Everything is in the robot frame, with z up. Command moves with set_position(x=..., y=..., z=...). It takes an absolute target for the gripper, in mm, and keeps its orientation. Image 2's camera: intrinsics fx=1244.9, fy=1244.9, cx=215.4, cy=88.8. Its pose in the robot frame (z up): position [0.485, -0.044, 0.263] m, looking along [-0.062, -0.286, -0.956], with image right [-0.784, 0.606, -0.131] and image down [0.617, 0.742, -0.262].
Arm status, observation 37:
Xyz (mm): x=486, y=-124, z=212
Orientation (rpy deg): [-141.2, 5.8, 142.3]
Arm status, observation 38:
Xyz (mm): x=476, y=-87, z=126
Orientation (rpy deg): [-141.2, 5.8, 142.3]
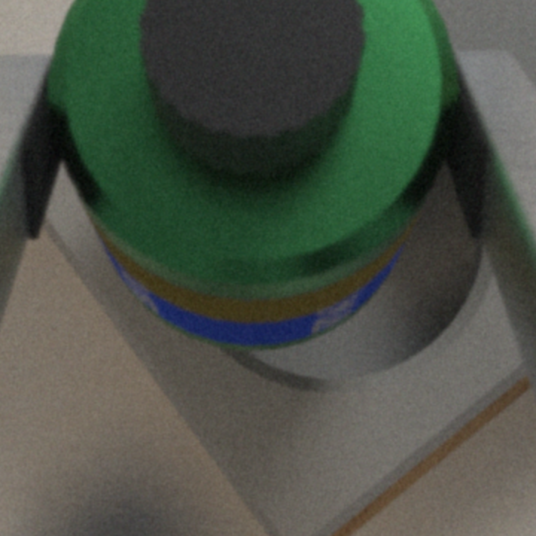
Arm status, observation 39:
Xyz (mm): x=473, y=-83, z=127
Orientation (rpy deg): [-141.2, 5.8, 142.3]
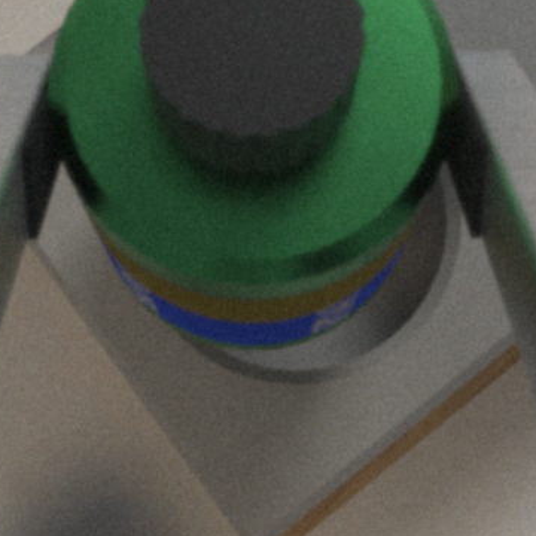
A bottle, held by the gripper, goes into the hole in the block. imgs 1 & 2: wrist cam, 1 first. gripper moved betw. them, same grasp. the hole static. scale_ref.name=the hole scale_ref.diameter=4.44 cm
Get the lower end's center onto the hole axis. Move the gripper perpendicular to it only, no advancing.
set_position(x=469, y=-80, z=127)
